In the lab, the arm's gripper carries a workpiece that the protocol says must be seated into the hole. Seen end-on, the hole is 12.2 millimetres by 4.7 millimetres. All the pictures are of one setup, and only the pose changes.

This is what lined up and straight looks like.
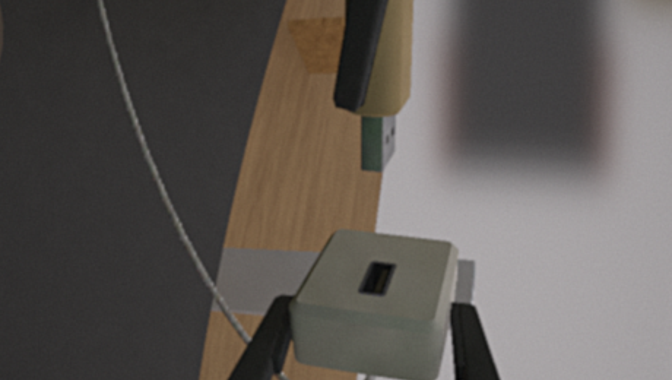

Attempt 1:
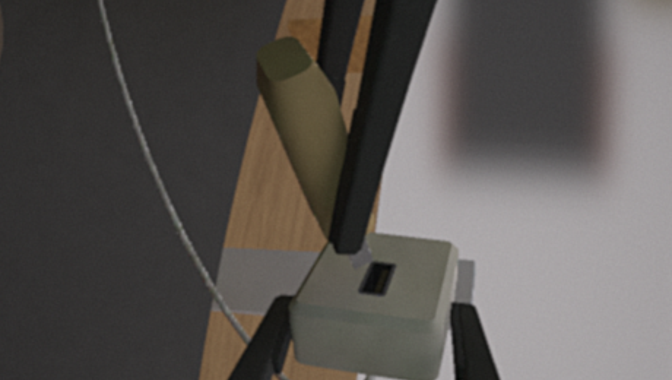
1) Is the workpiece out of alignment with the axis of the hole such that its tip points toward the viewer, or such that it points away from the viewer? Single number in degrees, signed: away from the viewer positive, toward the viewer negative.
23
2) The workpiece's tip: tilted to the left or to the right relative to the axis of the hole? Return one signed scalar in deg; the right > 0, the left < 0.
12
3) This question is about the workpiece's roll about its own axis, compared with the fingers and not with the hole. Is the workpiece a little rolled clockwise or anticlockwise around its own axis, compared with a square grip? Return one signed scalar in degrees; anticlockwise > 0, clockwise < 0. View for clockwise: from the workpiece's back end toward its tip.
2
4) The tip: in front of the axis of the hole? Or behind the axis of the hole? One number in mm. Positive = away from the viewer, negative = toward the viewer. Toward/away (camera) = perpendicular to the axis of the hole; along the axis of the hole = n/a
-0.3
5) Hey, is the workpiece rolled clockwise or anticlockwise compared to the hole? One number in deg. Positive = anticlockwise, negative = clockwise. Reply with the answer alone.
35

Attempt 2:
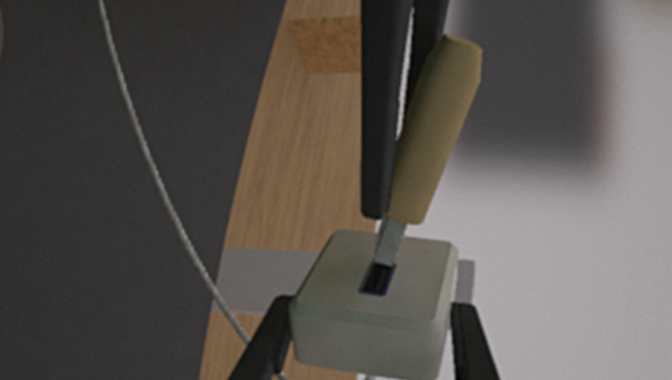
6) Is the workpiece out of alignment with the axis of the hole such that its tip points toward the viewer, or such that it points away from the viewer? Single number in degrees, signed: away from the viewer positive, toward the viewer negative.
-2
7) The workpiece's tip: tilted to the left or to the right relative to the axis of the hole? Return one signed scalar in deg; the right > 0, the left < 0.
-18
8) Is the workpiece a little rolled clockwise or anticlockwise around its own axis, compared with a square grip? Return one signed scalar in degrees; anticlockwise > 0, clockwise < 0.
14
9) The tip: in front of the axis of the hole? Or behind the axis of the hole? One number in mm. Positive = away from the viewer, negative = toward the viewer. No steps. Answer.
4.4
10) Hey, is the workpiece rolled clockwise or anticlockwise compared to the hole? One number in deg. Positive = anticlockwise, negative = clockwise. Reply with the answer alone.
9

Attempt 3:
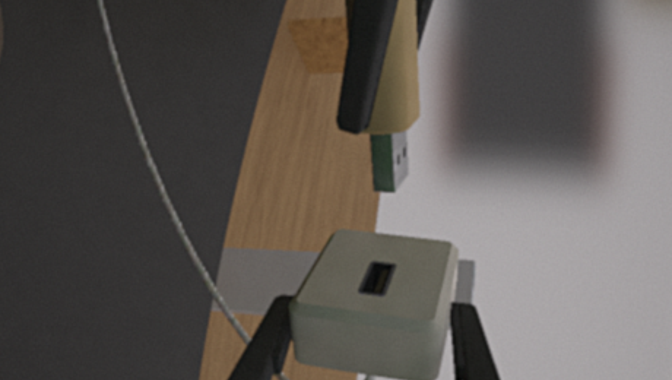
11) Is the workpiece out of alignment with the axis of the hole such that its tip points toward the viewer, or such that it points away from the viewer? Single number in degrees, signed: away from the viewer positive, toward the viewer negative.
-6
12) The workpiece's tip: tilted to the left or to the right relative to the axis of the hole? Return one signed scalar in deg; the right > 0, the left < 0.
4
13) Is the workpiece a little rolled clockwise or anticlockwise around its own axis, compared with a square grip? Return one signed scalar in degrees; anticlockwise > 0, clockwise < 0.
4
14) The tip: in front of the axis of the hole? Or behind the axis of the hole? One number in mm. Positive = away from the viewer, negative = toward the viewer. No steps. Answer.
-3.6
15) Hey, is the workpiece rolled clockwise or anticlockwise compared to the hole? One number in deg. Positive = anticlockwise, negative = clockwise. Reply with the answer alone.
-2
